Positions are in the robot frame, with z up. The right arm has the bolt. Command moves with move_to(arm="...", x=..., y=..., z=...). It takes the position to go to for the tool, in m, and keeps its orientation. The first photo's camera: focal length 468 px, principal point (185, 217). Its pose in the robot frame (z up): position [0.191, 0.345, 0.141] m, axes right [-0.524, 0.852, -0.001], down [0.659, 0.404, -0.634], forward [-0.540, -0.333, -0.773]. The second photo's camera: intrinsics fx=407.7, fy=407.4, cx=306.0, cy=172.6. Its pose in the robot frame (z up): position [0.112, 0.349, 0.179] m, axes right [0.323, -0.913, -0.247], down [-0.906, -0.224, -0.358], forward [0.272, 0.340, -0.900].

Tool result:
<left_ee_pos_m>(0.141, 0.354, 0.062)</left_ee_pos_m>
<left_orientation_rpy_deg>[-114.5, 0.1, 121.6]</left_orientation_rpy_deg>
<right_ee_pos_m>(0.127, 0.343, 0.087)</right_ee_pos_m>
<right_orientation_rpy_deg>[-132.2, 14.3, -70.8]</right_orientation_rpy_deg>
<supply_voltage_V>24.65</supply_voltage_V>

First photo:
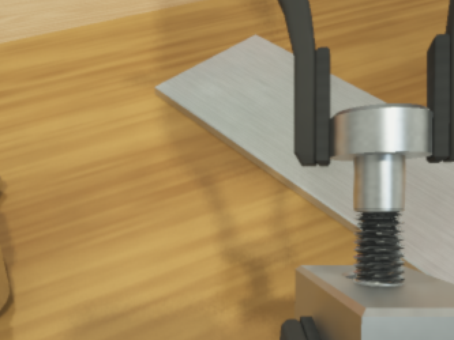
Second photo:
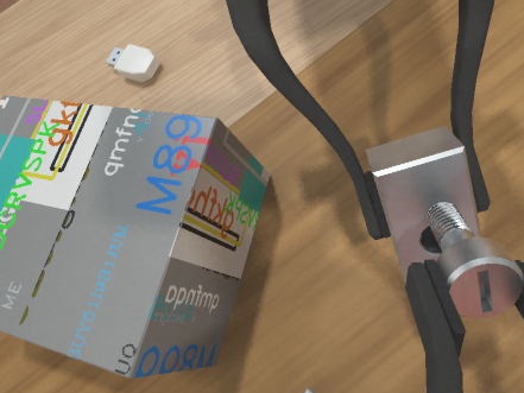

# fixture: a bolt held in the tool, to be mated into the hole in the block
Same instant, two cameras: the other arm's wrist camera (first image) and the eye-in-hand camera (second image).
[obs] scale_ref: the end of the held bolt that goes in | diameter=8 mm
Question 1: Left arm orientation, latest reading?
[-114.5, 0.1, 121.6]

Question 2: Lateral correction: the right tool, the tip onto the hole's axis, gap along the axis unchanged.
move_to(arm="right", x=0.122, y=0.342, z=0.082)
